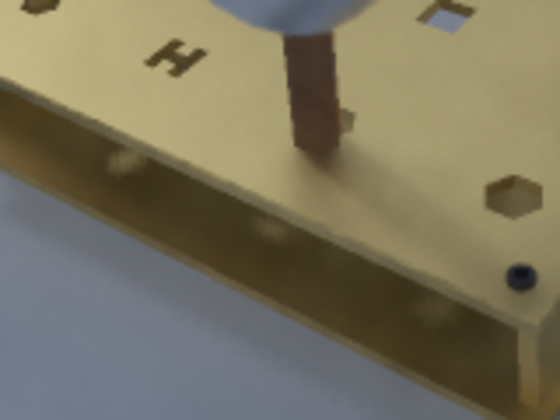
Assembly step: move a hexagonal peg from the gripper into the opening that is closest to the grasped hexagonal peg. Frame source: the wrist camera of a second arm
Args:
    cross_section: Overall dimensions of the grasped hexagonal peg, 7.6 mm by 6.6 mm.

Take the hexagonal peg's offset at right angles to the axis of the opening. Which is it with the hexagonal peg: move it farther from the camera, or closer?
Move it farther from the camera, 4.1 mm.

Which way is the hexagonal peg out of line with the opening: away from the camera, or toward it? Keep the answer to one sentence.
It is out of line toward the camera.

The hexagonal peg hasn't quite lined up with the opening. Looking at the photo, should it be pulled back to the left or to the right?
It should be pulled back to the right.

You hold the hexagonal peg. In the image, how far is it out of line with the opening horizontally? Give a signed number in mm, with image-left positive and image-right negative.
+2.4 mm

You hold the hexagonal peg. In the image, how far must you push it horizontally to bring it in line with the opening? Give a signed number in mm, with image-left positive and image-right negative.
-2.4 mm
